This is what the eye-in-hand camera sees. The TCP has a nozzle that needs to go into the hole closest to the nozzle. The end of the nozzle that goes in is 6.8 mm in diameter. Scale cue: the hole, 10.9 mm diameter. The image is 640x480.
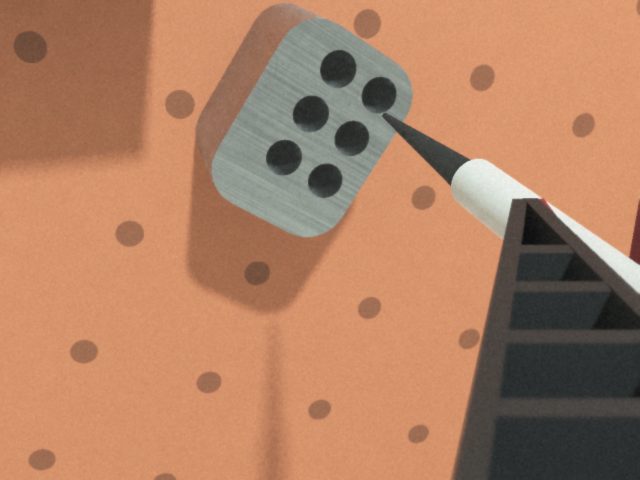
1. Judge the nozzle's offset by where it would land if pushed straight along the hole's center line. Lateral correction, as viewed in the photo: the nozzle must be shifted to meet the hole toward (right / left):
Right

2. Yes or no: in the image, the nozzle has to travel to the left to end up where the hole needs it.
No

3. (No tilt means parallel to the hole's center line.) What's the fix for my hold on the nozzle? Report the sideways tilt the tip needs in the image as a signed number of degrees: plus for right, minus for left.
4°

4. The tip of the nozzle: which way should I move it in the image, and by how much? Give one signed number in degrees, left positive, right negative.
-4°

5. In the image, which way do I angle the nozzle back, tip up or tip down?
Tip down

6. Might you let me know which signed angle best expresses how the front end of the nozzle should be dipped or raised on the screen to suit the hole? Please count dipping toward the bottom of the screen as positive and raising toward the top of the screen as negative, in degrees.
+4°

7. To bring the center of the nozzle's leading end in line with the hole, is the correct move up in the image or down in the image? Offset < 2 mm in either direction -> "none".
up

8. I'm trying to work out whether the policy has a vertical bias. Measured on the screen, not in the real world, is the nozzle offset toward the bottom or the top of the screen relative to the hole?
Bottom
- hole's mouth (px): [338, 69]
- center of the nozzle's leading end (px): [384, 115]
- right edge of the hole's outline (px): [356, 68]
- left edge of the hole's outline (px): [320, 70]
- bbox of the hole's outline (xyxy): [320, 50, 356, 88]
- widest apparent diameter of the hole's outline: 39 px
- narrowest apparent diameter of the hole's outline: 36 px
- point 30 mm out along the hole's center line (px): [370, 90]
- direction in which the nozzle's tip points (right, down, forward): [-0.32, -0.43, 0.84]
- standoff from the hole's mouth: 46.4 mm
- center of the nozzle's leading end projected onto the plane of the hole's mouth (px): [332, 78]
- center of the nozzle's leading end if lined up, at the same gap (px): [392, 104]
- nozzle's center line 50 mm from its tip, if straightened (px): [477, 180]
